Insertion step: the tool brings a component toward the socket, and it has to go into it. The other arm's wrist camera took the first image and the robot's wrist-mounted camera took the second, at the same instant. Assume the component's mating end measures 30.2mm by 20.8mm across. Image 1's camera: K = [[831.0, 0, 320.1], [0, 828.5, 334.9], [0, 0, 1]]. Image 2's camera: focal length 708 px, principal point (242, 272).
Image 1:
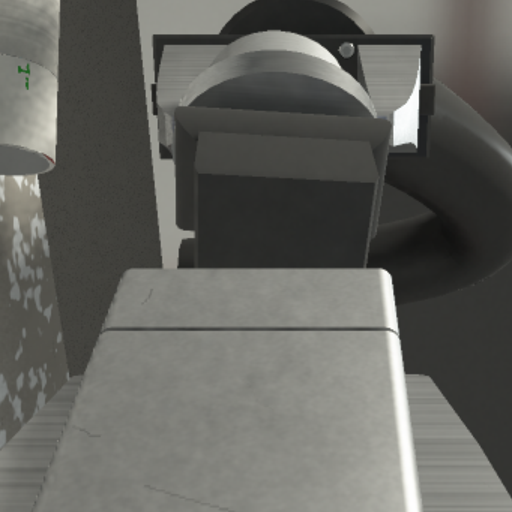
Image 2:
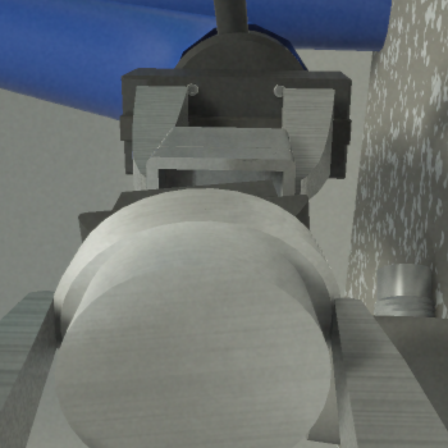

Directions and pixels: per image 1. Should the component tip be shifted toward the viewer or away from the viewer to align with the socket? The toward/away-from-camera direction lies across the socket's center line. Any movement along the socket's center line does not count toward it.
away
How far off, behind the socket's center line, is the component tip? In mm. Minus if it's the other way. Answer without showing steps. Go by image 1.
-3.8
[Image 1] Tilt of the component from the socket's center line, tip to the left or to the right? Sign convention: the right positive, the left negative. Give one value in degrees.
+4
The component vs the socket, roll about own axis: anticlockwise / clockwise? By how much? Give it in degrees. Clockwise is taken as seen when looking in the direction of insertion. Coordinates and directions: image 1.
anticlockwise, 5°
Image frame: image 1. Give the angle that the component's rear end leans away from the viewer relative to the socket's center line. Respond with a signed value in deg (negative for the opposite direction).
-1
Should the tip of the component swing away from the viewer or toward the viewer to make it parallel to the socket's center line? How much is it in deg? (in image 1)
toward, 1°
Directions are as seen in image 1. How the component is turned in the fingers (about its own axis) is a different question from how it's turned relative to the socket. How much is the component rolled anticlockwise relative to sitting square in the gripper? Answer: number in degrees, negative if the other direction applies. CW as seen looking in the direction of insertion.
+5
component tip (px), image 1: (283, 231)
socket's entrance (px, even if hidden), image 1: (260, 350)
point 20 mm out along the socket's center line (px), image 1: (267, 278)
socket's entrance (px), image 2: (220, 212)
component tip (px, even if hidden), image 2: (201, 233)
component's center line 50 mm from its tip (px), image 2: (196, 330)
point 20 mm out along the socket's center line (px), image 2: (215, 236)
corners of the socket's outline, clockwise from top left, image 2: (158, 168), (283, 171), (280, 253), (160, 251)
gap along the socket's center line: 29.4 mm
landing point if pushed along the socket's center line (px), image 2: (210, 198)
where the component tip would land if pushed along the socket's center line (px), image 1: (276, 329)
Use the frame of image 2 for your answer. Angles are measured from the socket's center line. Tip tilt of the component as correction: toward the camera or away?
As correction, the tip should be tilted 2° toward the camera.
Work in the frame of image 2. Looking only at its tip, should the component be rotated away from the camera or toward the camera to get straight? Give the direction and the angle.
Toward the camera, 2°
